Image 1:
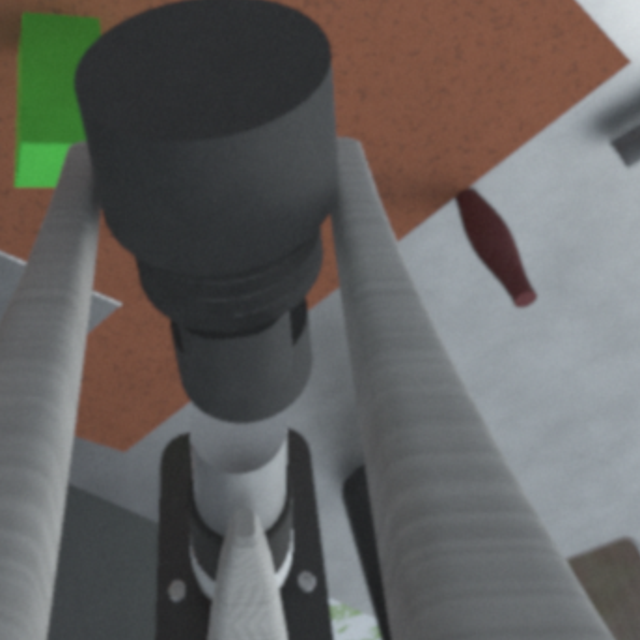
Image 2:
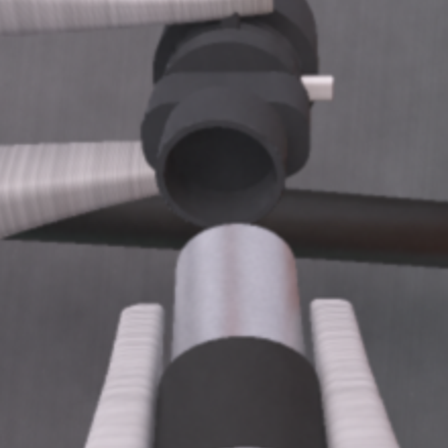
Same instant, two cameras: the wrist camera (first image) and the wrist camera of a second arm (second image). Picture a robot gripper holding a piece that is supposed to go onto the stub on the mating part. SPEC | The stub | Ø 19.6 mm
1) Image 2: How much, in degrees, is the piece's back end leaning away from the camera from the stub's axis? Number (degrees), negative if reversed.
+5
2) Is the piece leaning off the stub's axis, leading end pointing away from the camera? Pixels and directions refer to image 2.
no
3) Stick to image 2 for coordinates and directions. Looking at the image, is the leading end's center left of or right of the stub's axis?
left
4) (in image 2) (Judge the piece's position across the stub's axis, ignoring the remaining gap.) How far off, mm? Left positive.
2.6 mm
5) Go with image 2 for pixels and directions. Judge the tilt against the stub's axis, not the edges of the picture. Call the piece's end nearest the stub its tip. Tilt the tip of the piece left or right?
Right
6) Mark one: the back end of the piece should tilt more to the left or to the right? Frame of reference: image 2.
left
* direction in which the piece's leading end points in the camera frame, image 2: [-0.05, 0.47, -0.88]
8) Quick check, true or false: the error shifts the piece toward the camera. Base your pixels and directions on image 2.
True
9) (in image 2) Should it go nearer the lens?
No
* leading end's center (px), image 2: (219,176)
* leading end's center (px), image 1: (245,361)
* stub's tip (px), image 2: (236,270)
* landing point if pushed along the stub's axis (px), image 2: (220,263)
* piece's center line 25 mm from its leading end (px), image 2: (229,114)
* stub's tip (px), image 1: (238,423)
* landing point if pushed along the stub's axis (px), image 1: (246,435)
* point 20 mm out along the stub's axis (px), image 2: (234,196)
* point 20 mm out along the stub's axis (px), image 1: (236,362)
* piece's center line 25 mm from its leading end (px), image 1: (231,262)
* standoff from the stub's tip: 24.0 mm
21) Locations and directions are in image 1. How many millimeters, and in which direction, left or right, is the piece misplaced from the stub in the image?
1.7 mm, right
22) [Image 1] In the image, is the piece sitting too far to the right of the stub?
Yes
